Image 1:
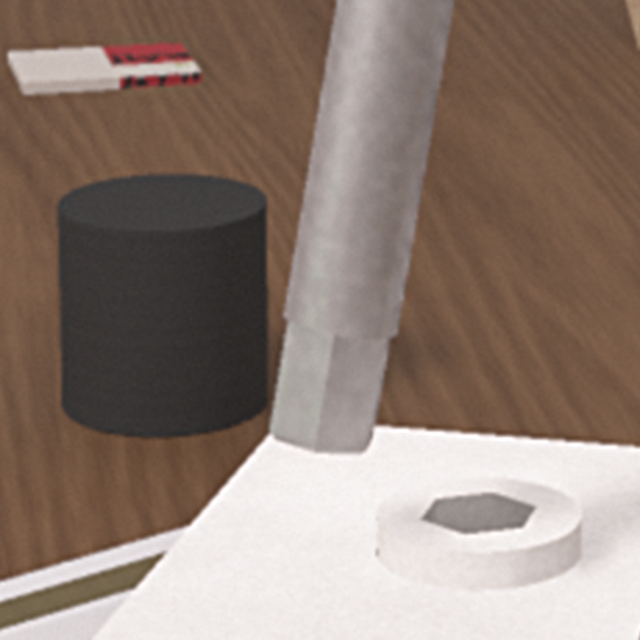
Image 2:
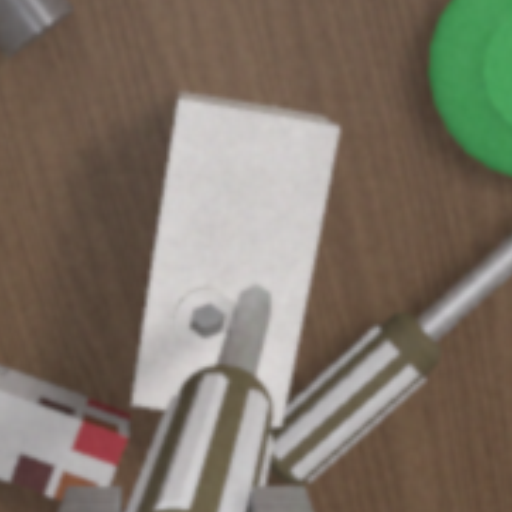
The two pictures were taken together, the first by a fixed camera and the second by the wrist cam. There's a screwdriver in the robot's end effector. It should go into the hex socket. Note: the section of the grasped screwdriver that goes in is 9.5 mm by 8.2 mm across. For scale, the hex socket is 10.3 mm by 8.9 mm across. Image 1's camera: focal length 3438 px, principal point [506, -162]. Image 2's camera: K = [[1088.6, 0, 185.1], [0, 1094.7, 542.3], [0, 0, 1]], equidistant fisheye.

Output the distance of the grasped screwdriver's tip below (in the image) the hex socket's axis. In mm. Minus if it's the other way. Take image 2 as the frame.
-8

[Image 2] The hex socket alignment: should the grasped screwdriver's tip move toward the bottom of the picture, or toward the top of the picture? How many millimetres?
8 mm down

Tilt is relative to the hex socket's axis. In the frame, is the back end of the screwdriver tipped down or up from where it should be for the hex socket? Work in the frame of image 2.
down

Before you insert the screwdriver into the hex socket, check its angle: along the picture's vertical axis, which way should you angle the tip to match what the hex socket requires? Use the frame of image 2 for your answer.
Down

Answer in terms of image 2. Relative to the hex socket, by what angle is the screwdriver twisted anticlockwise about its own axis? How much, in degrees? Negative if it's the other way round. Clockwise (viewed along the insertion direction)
9.0

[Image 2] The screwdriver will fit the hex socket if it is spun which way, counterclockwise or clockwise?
clockwise

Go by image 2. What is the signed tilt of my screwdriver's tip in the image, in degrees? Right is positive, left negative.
9.2°

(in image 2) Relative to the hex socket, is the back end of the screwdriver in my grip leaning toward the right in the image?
No
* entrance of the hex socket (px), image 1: [478, 513]
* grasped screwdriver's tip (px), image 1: [320, 442]
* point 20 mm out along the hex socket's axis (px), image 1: [478, 286]
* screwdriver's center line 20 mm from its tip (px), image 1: [360, 205]
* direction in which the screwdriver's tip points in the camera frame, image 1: [-0.17, 0.98, 0.06]
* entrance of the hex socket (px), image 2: [207, 321]
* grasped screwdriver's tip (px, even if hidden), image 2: [256, 299]
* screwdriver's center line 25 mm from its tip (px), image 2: [245, 336]
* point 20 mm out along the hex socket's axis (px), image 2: [208, 341]
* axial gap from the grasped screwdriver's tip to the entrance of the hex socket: 9 mm
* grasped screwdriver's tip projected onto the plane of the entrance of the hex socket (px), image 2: [254, 291]
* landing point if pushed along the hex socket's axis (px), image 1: [321, 545]
